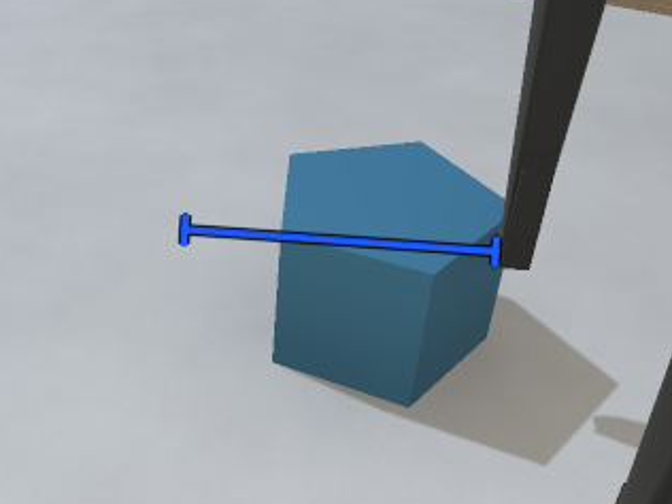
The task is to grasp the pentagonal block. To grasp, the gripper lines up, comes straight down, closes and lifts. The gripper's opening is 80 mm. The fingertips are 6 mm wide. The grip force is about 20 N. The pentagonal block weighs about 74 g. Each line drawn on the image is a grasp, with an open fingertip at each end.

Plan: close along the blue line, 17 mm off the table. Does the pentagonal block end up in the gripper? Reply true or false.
true
